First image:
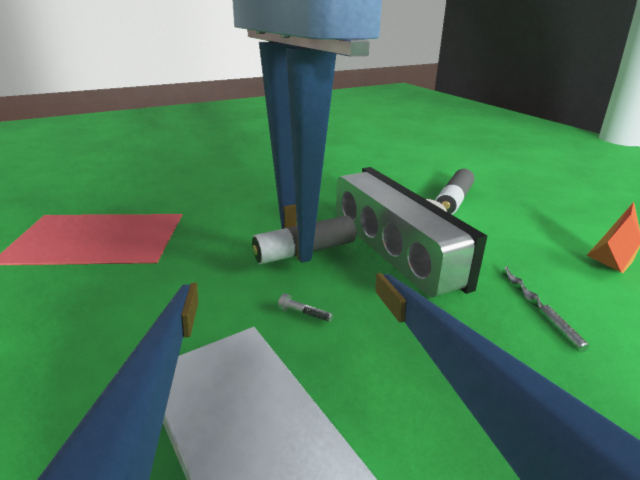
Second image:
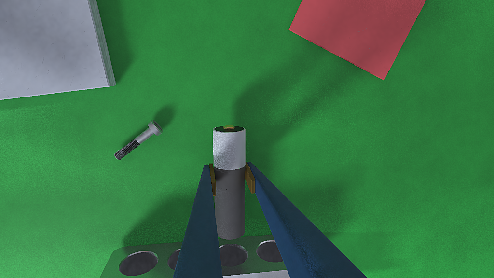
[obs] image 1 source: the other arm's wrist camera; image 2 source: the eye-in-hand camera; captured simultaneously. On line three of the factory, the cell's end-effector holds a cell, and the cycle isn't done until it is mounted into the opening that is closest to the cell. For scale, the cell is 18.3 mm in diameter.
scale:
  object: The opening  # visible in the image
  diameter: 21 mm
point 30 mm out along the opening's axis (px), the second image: [230, 210]
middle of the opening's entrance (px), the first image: [368, 221]
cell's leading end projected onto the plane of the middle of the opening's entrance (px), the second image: [230, 252]
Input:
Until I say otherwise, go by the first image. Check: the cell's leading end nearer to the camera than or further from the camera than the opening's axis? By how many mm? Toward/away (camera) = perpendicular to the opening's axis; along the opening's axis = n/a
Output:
1 mm further
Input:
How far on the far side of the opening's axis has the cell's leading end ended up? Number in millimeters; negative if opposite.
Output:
1
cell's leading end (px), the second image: [230, 231]
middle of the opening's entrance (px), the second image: [230, 254]
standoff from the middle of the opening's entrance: 15 mm
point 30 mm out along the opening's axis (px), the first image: [329, 230]
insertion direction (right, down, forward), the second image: [-0.01, 0.97, 0.24]
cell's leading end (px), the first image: [349, 228]
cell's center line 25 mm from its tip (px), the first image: [315, 236]
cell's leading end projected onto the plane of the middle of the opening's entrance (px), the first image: [368, 224]
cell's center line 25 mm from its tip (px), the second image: [229, 194]
